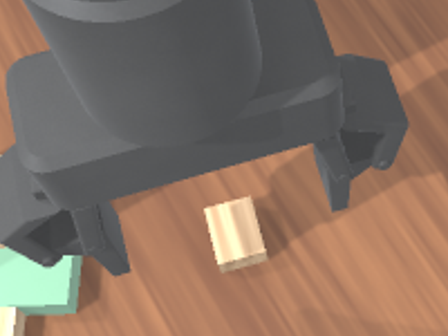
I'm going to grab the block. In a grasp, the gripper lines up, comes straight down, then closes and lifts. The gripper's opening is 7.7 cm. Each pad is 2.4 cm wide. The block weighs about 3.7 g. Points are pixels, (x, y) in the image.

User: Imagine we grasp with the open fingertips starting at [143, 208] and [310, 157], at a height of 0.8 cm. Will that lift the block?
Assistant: No.
